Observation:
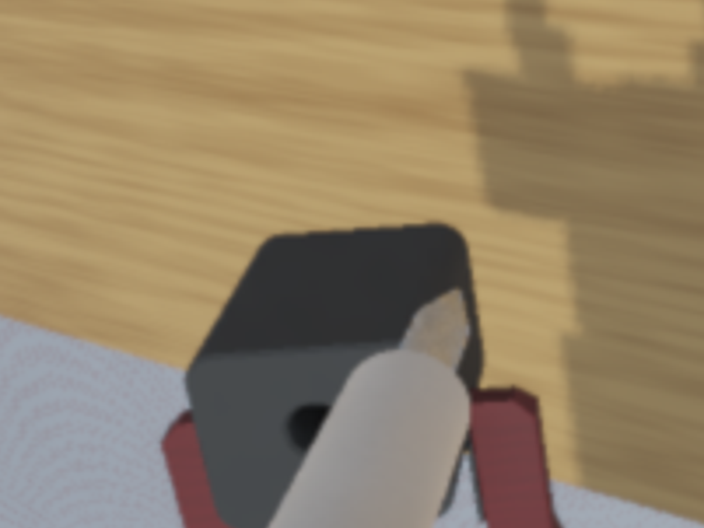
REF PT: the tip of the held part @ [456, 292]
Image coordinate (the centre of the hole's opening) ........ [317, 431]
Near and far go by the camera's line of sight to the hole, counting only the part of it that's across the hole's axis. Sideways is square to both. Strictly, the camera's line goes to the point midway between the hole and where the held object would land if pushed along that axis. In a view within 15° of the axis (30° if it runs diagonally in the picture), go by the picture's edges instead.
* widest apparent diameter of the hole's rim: 62 px
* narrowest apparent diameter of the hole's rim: 50 px
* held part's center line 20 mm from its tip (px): [412, 394]
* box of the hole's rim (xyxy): [286, 406, 348, 457]
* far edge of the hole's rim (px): [309, 455]
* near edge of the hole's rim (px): [325, 407]
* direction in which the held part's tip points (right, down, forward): [0.03, -0.30, 0.95]
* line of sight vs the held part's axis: 27 deg
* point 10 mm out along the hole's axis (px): [293, 492]
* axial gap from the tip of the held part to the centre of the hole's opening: 2.7 mm

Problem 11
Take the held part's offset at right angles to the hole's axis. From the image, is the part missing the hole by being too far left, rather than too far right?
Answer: No

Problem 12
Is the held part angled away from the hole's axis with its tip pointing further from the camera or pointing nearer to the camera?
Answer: further

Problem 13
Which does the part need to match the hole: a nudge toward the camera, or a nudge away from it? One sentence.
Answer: It needs a nudge away from the camera.

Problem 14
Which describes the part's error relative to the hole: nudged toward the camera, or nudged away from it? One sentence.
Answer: It's nudged toward the camera.
